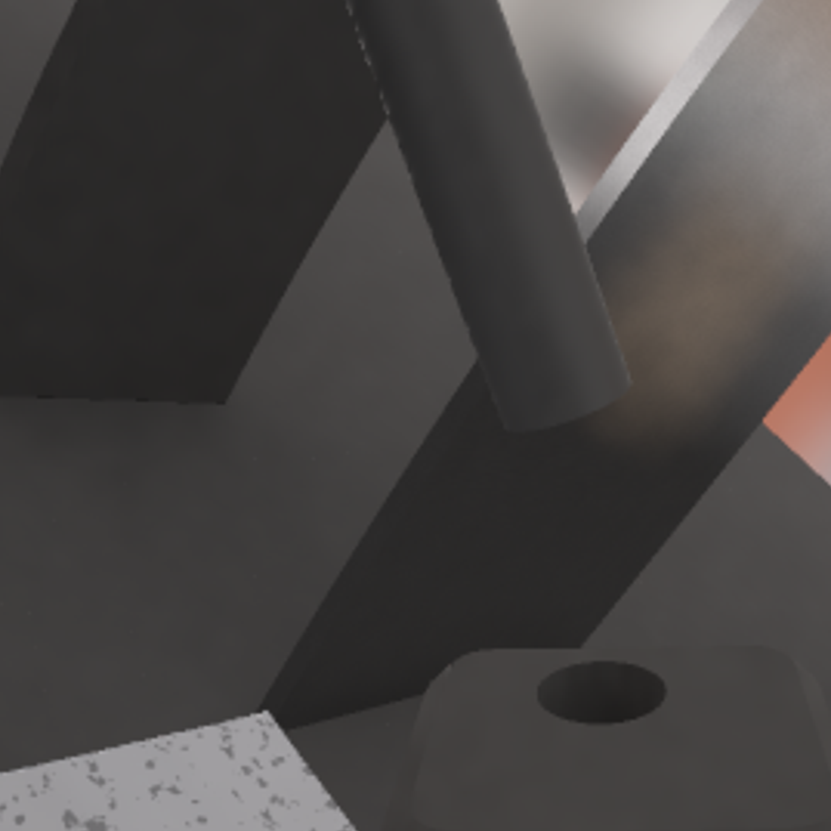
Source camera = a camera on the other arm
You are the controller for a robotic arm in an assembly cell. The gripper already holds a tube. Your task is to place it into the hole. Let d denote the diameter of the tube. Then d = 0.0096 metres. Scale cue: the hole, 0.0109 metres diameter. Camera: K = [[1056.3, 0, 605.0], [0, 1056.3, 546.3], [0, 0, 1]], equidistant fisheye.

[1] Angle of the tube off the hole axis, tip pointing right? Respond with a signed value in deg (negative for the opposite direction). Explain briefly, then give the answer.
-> Tip at (567, 403)
20 mm back along its center line: (471, 136)
If it were straight, that would be at (559, 119)
The difference has a component of 88.7 px left
At about 14.83 px/mm, that's 88.7 / 14.83 = 6.0 mm
Its tail end leans asin(6.0 / 20) = 17° that way, so its tip points right
Answer: 17
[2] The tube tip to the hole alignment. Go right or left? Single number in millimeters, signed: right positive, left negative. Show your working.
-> Tip at (567, 403), hole at (601, 691)
Gap along the axis ≈ 25.5 mm
Pushed straight in, it lands at (577, 716)
Its miss has a component of 24.7 px left
Scale that way ≈ 12.23 px/mm
Offset = 24.7 / 12.23 = 2.0 mm
Answer: 2.0
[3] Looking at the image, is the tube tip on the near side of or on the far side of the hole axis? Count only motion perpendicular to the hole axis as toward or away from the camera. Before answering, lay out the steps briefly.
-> Tip at (567, 403), hole at (601, 691)
Gap along the axis ≈ 25.5 mm
Pushed straight in, it lands at (577, 716)
Its miss has a component of 25.2 px to the near side
Scale that way ≈ 6.03 px/mm
Offset = 25.2 / 6.03 = 4.2 mm
Answer: Near side
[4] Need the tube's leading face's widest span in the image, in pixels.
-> 135 px
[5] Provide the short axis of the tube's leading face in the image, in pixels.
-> 33 px
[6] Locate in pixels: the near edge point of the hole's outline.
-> (603, 724)
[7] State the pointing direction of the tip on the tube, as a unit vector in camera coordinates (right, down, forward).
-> [0.32, 0.87, 0.38]
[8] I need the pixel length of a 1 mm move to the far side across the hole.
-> 5.8
